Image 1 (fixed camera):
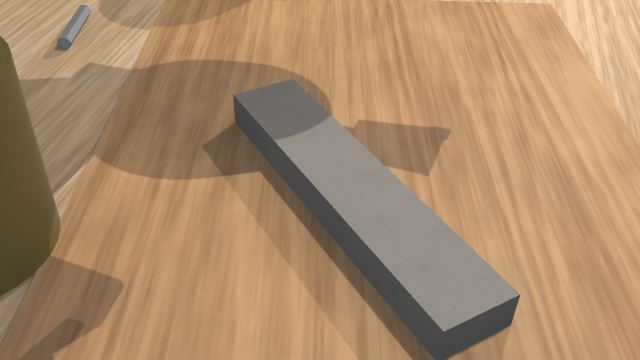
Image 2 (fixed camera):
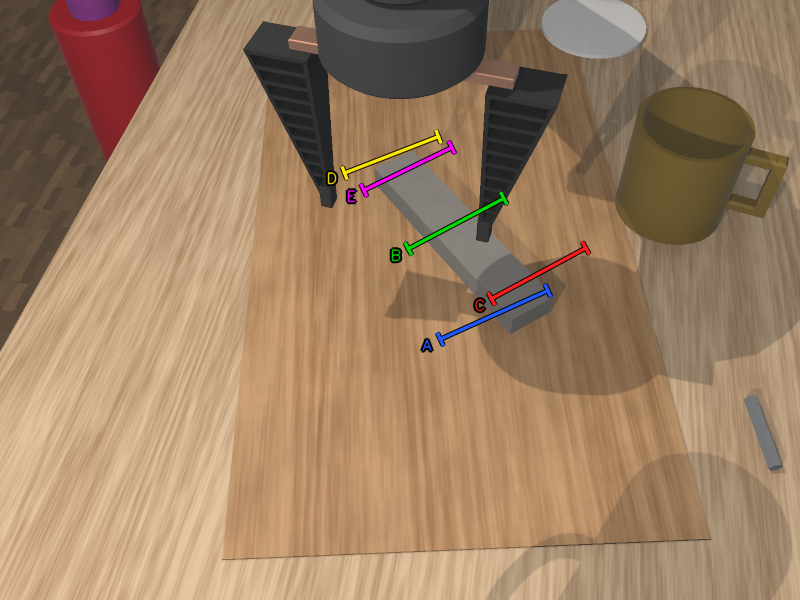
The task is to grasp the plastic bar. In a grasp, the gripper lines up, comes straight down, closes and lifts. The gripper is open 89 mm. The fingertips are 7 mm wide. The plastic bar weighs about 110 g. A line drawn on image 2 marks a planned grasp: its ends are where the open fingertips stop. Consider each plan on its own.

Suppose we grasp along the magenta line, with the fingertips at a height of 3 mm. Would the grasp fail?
No.

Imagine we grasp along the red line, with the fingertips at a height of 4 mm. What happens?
A finger hits the plastic bar on the way in.

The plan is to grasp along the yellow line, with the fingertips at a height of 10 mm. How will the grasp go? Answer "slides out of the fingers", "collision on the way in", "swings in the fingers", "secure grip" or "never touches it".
never touches it
